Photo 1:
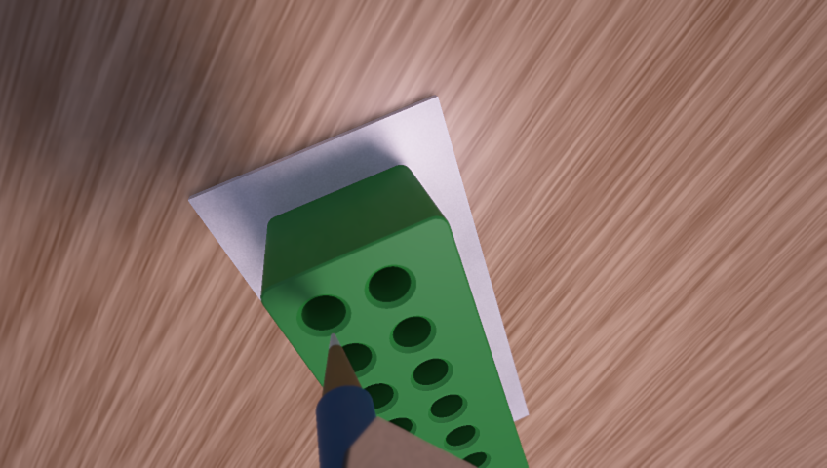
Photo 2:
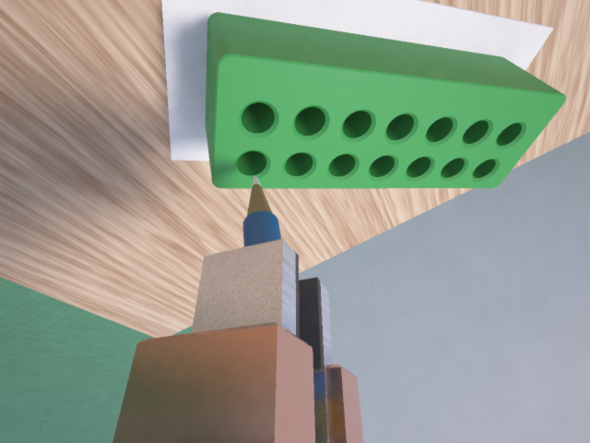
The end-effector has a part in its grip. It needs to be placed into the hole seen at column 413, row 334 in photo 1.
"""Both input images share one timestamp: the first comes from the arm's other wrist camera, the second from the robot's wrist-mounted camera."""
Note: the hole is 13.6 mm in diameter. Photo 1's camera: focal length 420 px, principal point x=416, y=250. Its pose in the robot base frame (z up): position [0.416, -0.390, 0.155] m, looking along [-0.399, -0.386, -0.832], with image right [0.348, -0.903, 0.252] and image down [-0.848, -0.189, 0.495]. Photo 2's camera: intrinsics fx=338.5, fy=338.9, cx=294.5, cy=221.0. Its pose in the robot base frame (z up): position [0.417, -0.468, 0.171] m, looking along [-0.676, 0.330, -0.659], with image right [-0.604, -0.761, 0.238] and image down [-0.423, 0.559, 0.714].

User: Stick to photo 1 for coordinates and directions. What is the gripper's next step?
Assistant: Swing the part's back end 6 deg to the far side, pivoting on its leading end. Shift the part 0.024 m right and 0.019 m to the far side. Then push it straight in.
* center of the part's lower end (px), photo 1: x=333, y=335
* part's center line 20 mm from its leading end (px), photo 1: x=340, y=382
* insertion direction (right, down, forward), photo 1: [-0.25, -0.49, 0.83]
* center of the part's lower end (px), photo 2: x=255, y=177
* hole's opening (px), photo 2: x=310, y=123
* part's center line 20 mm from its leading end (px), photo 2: x=259, y=208
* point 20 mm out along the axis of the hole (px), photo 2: x=325, y=151
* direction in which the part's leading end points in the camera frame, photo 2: [-0.15, -0.68, 0.72]
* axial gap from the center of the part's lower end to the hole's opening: 0.011 m
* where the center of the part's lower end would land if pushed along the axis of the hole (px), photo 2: x=251, y=161
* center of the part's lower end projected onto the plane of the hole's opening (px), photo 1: x=330, y=312

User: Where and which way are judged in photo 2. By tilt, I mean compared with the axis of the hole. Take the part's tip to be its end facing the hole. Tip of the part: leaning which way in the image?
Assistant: Right

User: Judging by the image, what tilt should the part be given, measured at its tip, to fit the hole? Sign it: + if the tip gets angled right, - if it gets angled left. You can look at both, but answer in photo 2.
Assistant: -4°
